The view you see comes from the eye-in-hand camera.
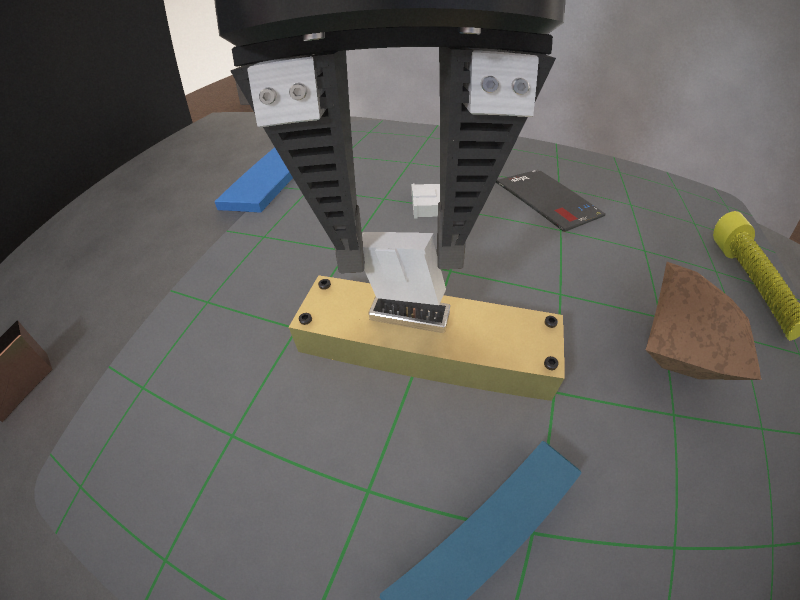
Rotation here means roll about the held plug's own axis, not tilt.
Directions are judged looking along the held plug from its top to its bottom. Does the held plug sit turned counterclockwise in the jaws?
no

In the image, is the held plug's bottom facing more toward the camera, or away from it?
away
